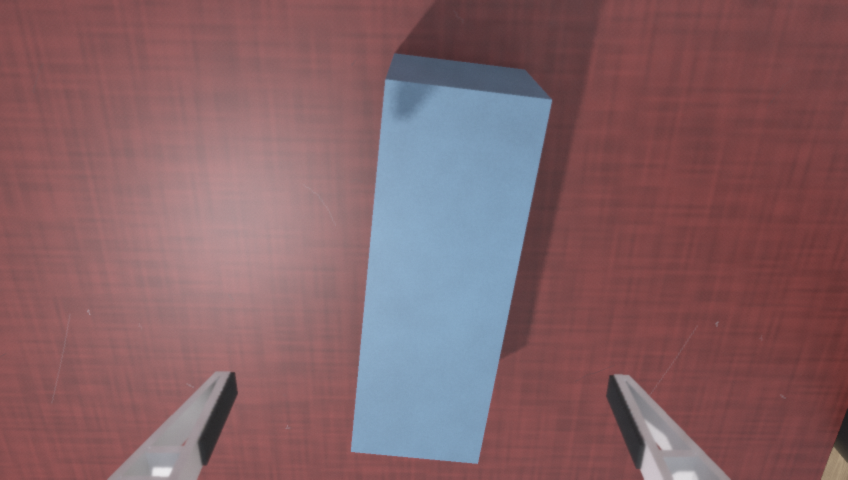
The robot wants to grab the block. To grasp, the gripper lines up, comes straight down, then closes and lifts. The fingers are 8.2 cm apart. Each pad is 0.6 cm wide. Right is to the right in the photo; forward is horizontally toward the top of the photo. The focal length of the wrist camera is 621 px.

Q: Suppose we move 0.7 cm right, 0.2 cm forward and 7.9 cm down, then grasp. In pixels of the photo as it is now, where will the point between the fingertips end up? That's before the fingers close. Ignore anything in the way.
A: (444, 232)

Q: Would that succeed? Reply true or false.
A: false

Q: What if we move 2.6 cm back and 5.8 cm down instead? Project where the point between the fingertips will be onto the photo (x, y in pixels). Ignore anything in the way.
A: (421, 337)

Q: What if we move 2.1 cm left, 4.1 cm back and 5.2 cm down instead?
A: (359, 385)
